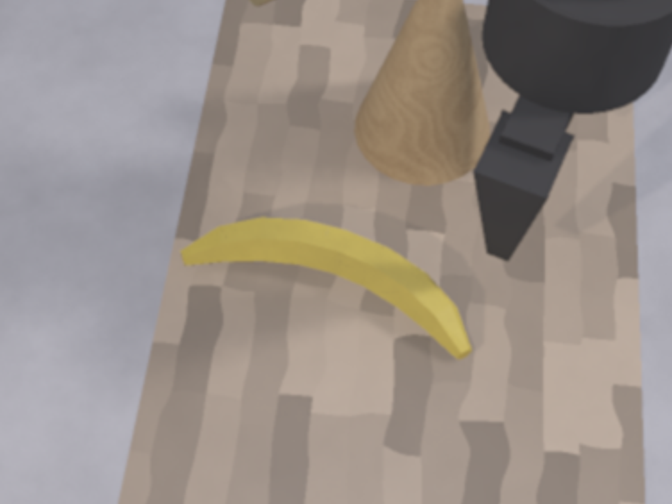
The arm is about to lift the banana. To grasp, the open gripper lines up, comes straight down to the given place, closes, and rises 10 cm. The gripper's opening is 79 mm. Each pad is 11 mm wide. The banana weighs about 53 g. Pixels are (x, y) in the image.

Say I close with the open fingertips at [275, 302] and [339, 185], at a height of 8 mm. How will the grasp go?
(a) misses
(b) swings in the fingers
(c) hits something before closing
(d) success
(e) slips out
d
